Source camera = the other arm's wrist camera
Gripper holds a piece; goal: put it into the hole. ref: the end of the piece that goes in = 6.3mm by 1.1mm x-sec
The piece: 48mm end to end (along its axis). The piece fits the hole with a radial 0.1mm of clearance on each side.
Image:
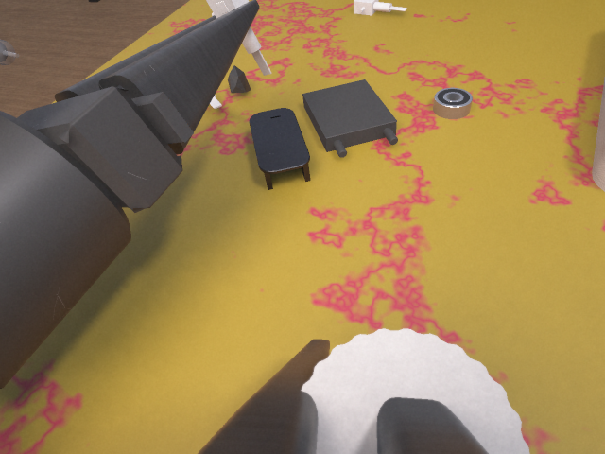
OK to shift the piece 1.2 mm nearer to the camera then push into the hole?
No. Tilt the piece's rear end 19 degrees to the right and 7 degrees nearer to the camera, pivoting on its tip. Twist it 41 degrees anticlockwise, as seen from its rear end. Then make that move, and guide it straight in.
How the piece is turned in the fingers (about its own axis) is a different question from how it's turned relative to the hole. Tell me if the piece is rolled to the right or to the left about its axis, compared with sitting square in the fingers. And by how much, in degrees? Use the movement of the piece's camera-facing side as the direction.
Hard to tell from this view: probably between 11 degrees left and 31 degrees right. I'd look again from closer, or from another side.
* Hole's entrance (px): (275,117)
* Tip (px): (267,74)
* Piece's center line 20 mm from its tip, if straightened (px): (261,39)
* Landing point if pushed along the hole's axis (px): (275,116)
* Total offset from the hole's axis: 1.2 mm
